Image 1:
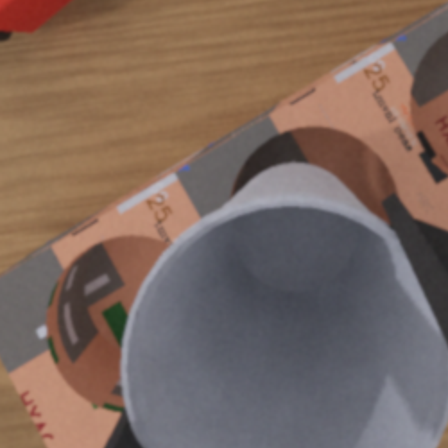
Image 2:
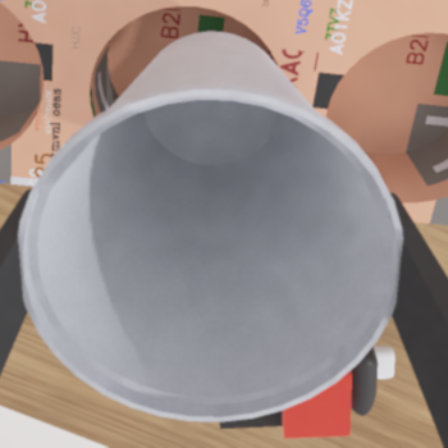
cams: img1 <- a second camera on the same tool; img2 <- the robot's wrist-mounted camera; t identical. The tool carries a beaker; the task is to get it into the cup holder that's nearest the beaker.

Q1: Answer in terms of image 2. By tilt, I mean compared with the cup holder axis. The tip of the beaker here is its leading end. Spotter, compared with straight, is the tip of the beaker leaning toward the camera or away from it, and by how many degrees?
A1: Away from the camera, 3.1°

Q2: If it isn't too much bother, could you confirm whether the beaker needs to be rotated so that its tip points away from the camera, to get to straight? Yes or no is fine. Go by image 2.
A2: No

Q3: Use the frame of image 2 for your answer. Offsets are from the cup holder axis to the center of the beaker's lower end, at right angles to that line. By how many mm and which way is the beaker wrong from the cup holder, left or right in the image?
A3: 7.0 mm right

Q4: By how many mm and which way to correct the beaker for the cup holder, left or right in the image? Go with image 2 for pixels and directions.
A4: 7.0 mm left

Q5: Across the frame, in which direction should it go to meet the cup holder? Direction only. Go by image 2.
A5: left
